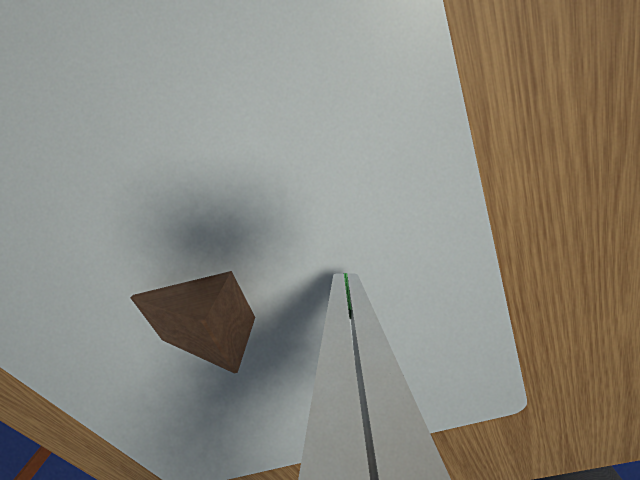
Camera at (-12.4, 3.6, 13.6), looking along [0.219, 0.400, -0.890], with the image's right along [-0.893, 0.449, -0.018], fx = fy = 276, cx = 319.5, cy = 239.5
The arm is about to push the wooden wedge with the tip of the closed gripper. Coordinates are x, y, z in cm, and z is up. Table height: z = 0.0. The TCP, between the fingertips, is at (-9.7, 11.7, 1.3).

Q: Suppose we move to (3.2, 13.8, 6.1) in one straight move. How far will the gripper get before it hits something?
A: About 6.6 cm

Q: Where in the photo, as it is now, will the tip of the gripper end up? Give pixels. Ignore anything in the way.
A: (138, 452)

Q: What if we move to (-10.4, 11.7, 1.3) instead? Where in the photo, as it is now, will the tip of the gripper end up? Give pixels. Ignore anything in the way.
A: (357, 272)
